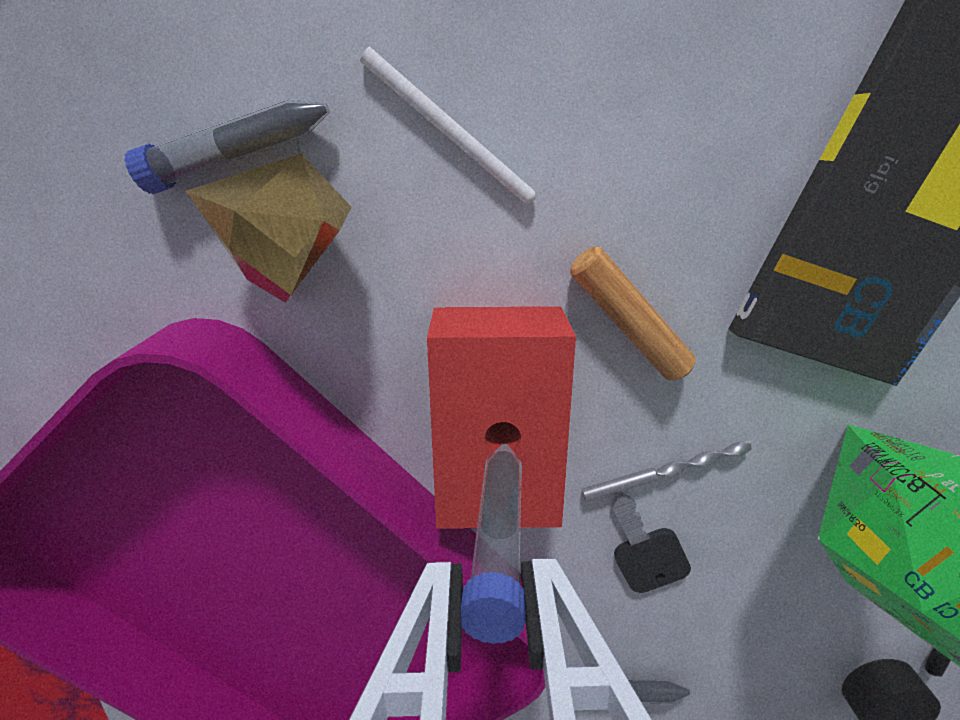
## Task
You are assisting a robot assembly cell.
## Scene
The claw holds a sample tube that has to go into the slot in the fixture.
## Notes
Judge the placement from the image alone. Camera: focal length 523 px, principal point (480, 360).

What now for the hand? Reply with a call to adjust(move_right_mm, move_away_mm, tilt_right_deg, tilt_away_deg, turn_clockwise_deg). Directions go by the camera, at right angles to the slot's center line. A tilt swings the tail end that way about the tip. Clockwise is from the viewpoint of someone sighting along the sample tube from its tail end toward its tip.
adjust(-0.3, 3.3, 5, 0, 0)
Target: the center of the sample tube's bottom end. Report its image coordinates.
(504, 447)
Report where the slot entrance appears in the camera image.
(502, 437)
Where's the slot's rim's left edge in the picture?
(484, 439)
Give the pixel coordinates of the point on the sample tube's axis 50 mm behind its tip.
(493, 597)
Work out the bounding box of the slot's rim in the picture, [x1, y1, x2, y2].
[484, 422, 520, 453]
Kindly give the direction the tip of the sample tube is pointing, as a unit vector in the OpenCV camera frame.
[0.09, -0.42, 0.91]
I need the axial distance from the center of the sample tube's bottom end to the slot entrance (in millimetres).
10 mm
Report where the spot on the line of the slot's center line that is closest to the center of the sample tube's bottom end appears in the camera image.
(504, 457)
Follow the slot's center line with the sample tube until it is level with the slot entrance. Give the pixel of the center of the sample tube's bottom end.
(503, 428)
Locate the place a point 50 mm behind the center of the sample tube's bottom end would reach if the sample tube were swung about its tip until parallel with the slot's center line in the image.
(518, 595)
